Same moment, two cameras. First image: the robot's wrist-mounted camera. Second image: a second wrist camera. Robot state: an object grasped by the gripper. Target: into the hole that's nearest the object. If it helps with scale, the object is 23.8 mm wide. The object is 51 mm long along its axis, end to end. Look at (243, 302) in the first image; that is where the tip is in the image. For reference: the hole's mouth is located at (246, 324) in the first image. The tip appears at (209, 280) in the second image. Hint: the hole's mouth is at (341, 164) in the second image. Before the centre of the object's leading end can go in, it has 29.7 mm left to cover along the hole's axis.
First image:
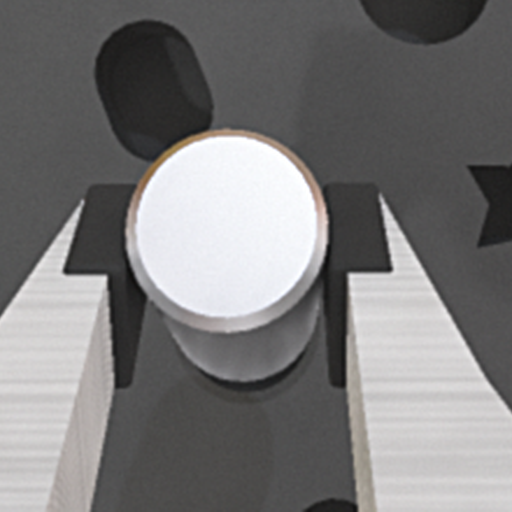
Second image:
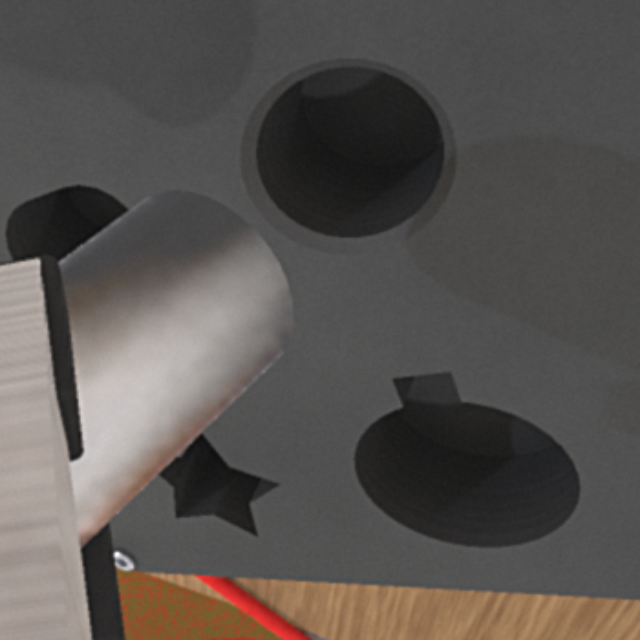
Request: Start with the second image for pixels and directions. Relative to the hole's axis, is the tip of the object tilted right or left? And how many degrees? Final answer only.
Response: Right, 13.6°
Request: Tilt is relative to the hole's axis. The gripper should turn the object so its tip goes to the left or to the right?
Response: So the tip goes to the left.
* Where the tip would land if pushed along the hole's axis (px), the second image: (288, 158)
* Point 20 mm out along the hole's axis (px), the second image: (295, 245)
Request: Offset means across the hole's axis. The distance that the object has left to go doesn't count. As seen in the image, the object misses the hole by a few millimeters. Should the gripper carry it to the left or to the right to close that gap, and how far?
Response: To the right, 6.4 mm
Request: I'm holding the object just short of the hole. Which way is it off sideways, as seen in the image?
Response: Left.
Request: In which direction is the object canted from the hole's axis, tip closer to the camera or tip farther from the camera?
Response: Closer
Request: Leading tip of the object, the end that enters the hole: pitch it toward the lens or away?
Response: Away
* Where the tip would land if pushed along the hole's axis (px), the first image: (248, 285)
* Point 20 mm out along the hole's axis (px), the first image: (242, 339)
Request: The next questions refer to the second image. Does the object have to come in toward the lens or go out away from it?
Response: in
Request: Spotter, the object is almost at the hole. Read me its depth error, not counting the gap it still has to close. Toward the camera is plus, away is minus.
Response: -2.7 mm
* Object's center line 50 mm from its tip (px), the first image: (226, 224)
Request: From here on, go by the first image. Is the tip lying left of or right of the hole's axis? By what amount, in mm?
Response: Right, 0.4 mm
